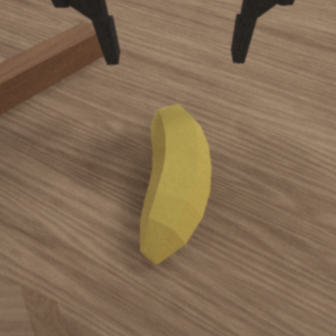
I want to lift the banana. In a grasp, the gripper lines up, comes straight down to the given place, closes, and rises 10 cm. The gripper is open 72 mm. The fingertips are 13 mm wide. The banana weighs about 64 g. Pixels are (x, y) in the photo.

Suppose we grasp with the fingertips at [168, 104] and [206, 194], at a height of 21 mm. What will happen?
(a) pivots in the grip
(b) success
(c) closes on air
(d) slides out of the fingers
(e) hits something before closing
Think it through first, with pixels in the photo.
Way in: a finger hits the banana at [195, 193].
Answer: e
